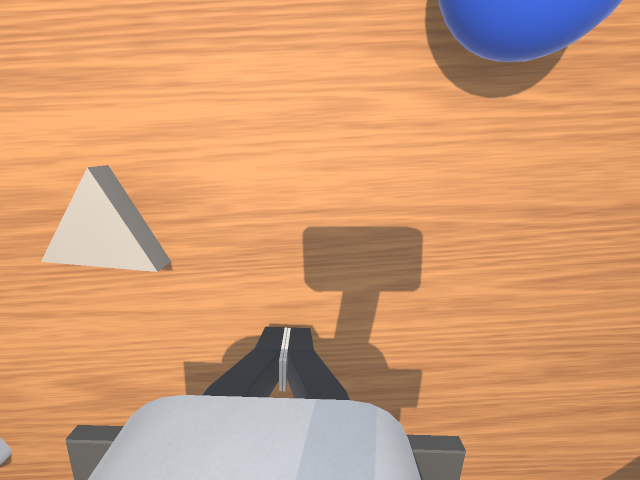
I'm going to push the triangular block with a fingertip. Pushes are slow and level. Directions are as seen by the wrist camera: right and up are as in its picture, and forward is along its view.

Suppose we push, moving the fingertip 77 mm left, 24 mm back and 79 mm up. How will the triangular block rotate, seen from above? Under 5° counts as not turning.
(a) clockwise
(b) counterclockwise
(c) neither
b

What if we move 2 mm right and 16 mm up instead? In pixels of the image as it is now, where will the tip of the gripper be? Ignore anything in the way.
(290, 309)

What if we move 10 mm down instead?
(287, 362)
